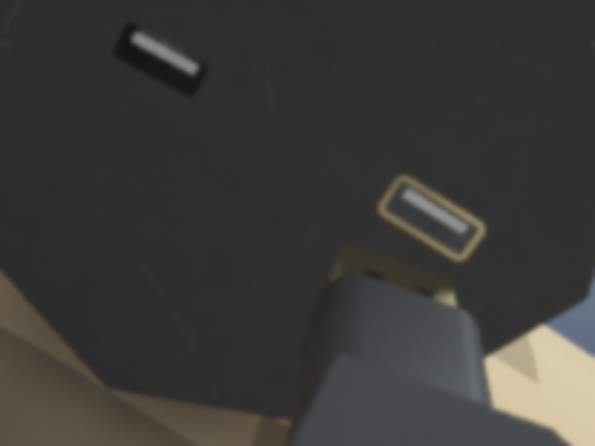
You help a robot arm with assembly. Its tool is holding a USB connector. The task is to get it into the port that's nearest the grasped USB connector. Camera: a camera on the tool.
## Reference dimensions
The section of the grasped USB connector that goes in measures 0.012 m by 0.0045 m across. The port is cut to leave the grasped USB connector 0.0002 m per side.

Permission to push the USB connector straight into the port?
Not yet. Tilt the USB connector's rear end 3° left and 2° closer to the camera, pivoting on its tip. Twist it 12° clockwise, as seen from its rear end. Shift the USB connector 4.4 mm right and 2.5 mm farther from the camera. Then push it straight in.
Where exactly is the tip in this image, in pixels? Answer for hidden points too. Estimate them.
[391, 279]
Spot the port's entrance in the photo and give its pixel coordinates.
[431, 218]
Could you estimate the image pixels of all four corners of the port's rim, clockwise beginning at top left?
[402, 179], [480, 228], [460, 256], [382, 209]
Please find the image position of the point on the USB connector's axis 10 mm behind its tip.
[392, 324]
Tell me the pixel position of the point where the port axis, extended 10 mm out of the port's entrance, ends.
[432, 244]
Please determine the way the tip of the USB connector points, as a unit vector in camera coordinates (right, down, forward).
[0.01, -0.55, 0.83]
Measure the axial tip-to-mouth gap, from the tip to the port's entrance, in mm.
27.4
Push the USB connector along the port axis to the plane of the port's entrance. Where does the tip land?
[399, 199]
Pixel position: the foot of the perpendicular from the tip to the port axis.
[432, 303]
